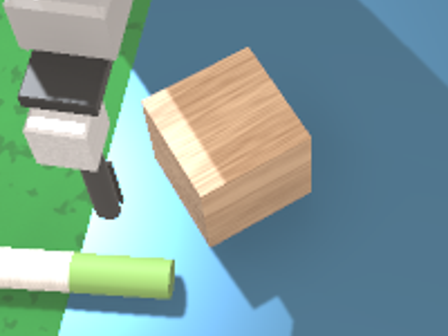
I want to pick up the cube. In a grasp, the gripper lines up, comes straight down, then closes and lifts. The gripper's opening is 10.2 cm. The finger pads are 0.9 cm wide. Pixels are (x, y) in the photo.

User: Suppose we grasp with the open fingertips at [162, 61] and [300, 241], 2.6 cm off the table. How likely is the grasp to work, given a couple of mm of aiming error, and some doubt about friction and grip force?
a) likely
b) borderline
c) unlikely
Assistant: a
